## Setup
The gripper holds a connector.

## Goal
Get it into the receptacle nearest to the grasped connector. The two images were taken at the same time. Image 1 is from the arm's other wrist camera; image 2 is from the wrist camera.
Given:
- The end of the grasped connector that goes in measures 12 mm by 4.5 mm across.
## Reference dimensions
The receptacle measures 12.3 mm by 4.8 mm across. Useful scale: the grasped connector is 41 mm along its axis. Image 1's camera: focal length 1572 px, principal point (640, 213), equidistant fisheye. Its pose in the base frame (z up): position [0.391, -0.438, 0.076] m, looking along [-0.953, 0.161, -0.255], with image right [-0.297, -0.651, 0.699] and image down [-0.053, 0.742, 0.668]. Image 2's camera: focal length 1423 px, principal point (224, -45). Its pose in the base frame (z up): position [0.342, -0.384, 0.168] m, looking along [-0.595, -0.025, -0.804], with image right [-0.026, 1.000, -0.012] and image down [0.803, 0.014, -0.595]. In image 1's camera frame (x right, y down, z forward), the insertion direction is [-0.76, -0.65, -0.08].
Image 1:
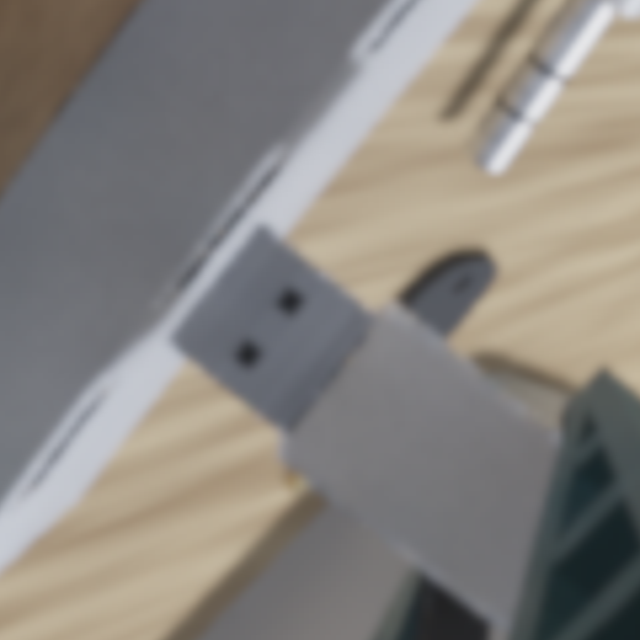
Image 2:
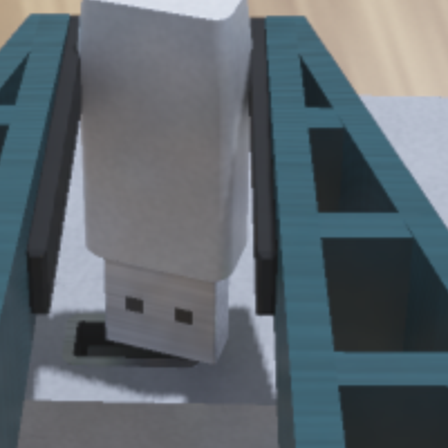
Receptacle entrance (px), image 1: (229, 228)
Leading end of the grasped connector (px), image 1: (213, 279)
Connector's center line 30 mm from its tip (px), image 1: (505, 510)
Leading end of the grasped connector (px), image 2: (167, 339)
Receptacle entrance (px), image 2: (133, 340)
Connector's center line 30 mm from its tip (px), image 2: (165, 95)
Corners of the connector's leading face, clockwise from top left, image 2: (121, 312), (228, 337), (215, 367), (105, 340)
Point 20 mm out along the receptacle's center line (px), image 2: (125, 200)
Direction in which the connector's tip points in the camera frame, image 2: [-0.01, 0.89, 0.46]
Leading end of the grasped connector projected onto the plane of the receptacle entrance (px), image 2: (167, 349)
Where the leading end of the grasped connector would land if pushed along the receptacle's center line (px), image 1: (197, 265)
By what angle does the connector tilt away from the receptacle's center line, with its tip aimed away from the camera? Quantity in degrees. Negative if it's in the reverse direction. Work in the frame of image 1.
-6.5
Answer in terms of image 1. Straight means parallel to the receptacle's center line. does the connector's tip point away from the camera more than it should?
no
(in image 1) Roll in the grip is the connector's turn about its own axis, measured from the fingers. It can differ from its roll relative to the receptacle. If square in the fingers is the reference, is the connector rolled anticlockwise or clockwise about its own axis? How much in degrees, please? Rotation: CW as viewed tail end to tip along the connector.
Clockwise, 18.0°
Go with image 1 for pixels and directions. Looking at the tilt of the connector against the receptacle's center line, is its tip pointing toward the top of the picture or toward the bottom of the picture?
Down
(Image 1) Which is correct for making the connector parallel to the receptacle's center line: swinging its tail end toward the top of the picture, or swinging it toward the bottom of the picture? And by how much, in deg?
Down, 1.7°
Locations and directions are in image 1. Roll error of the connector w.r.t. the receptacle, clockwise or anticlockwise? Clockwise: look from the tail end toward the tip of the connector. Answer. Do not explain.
Clockwise
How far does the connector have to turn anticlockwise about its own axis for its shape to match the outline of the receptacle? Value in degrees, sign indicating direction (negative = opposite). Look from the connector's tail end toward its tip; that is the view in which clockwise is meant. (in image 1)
16.2
